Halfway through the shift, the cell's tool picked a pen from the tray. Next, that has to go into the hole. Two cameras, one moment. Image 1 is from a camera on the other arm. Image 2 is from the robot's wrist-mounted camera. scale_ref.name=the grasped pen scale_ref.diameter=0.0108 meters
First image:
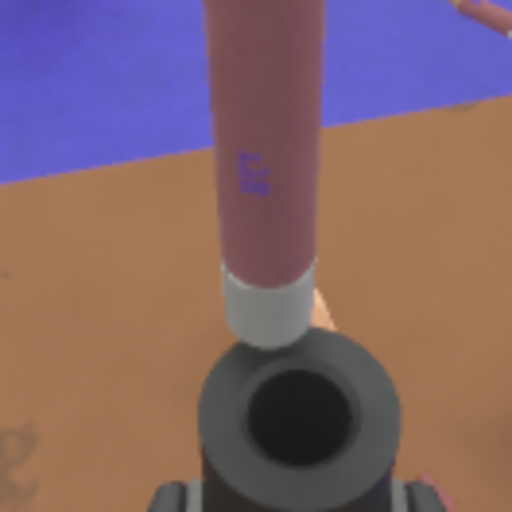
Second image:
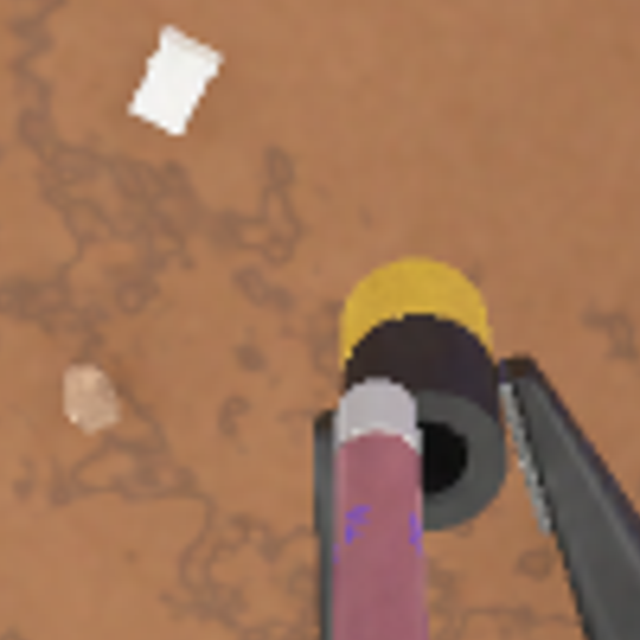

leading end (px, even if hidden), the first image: [269, 314]
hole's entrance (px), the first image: [299, 410]
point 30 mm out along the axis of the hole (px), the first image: [309, 250]
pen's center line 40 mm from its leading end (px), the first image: [265, 77]
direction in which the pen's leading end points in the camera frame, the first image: [0.02, 0.71, 0.70]
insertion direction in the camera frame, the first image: [0.00, 0.73, 0.68]
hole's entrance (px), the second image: [424, 464]
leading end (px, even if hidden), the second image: [377, 410]
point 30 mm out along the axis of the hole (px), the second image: [435, 593]
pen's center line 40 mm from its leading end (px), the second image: [379, 594]
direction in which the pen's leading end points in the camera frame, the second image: [0.03, -0.59, 0.81]
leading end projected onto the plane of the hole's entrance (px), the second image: [376, 402]
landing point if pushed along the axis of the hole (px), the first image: [268, 324]
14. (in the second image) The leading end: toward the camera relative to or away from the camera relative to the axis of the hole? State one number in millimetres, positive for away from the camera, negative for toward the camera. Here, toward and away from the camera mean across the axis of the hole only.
-10.7
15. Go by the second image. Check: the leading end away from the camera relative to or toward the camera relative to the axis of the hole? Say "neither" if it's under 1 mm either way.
toward
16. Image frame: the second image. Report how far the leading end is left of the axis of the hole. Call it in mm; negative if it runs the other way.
6.2
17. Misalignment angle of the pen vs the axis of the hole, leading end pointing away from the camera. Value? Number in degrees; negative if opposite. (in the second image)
-1
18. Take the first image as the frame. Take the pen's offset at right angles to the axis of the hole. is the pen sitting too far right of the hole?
no
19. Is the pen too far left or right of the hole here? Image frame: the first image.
left
